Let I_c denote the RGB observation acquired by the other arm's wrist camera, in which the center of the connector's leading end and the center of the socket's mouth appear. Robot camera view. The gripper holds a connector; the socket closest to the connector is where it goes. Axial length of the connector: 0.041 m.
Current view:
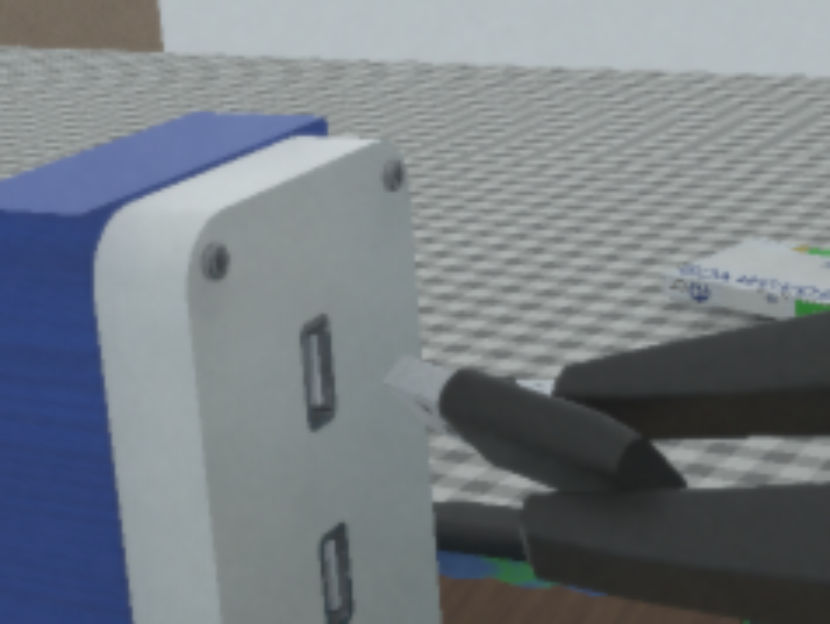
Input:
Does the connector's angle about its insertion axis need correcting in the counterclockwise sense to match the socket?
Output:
No.
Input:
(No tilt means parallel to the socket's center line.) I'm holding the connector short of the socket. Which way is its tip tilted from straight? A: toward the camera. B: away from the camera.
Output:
B
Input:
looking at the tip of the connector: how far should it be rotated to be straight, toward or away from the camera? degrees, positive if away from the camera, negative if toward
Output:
-23°
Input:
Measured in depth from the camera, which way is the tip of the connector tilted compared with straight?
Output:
Away from the camera
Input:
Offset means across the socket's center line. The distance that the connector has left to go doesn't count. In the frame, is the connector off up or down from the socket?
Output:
down
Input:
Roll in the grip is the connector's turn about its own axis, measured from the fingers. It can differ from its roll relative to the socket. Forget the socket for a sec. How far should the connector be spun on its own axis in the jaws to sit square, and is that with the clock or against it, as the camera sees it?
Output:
20 degrees with the clock
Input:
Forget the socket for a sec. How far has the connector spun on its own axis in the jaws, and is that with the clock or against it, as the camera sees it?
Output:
20 degrees against the clock
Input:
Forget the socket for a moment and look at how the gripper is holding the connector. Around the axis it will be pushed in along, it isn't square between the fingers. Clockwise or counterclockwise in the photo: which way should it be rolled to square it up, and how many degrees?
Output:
clockwise, 20 degrees
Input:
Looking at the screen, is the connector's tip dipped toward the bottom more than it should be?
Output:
No
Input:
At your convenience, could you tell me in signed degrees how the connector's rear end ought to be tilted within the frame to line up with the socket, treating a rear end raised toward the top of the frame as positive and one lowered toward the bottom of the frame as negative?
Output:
+9°
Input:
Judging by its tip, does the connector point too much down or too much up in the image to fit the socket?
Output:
up
